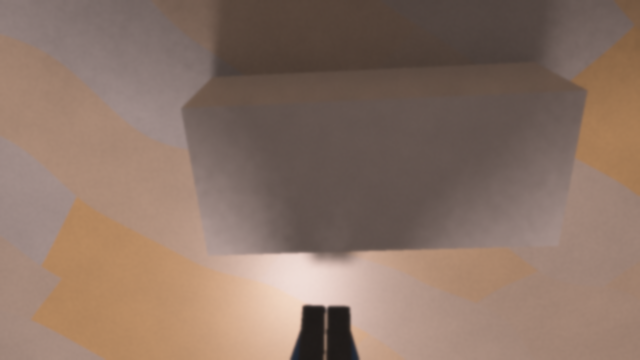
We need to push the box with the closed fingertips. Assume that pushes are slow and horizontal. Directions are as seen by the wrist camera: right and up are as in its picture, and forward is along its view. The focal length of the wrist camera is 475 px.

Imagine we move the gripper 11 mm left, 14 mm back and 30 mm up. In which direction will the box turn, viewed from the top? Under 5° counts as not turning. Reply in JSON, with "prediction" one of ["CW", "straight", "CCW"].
{"prediction": "CW"}
